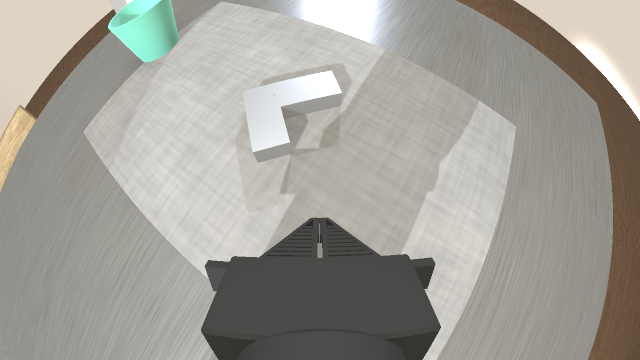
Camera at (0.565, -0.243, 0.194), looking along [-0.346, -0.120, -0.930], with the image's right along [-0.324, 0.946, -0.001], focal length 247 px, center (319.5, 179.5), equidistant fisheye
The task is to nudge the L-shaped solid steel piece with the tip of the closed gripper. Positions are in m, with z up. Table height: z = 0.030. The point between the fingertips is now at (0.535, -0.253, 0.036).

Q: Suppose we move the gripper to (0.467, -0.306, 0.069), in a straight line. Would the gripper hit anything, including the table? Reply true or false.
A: false
